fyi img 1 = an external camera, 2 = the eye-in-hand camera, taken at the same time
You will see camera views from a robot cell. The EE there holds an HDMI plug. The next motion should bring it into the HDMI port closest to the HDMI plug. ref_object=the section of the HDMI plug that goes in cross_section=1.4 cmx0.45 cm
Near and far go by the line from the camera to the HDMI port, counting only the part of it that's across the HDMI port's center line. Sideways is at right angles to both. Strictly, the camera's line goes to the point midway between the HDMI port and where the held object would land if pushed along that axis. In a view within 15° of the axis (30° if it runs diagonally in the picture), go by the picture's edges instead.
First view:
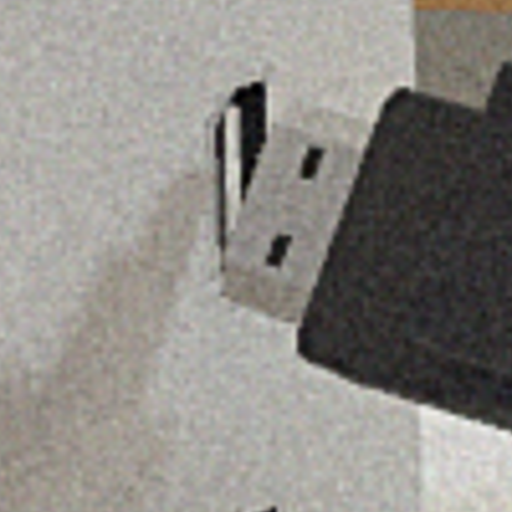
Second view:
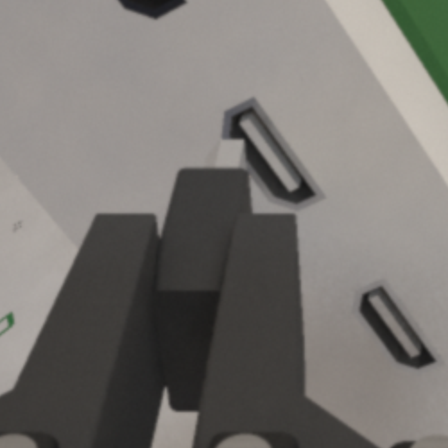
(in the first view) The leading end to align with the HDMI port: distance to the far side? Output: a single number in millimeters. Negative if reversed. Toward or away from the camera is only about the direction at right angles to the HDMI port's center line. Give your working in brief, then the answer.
The first view: leading end at [262, 200], HDMI port at [242, 190]
The second view: leading end at [229, 187], HDMI port at [268, 159]
Let g be the gap along the axis, d the offset away from the first view's camera, and s the offset downward in the first view
s ≈ 0.3 mm
In the first view it looks 1.5 mm out along the axis: 0.76 g + 0.65 d = 1.5
In the second view it looks -3.3 mm across the axis (right is positive): 0.88 d + 0.47 s = -3.3
Solving: g = 5.3 mm, d = -3.9 mm
Final answer: 3.9
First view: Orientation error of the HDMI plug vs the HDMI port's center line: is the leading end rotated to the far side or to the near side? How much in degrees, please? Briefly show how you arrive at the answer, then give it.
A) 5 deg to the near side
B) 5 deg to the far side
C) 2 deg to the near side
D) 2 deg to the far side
Leading end at [262, 200]
10 mm back along its center line: [381, 236]
If it were straight, that would be at [376, 227]
The difference has a component of 7.3 px to the far side
At about 9.71 px/mm, that's 7.3 / 9.71 = 0.8 mm
Its rear end leans asin(0.8 / 10) = 5° that way, so its leading end points to the near side
Final answer: A
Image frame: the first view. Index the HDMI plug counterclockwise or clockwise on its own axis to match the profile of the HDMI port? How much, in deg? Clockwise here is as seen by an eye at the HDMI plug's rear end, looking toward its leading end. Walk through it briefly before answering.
Across its leading end, its midline runs from [225, 299] to [299, 102]
Matched to the HDMI port, that would run from [259, 299] to [265, 100]
So it's rolled about 31° clockwise
Final answer: Counterclockwise, 31 deg
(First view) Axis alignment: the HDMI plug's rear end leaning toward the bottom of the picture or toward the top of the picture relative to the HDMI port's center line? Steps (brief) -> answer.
Leading end at [262, 200]
10 mm back along its center line: [381, 236]
If it were straight, that would be at [376, 227]
The difference has a component of 8.1 px toward the bottom of the picture
At about 15.31 px/mm, that's 8.1 / 15.31 = 0.5 mm
Its rear end leans asin(0.5 / 10) = 3° that way, so its leading end points toward the top of the picture
Final answer: Down
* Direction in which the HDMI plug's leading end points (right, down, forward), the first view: [-0.82, -0.24, 0.52]
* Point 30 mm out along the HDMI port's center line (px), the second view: [216, 311]
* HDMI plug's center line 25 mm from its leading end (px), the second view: [201, 326]
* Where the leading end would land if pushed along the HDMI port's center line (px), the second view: [238, 164]
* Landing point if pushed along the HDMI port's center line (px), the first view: [203, 187]
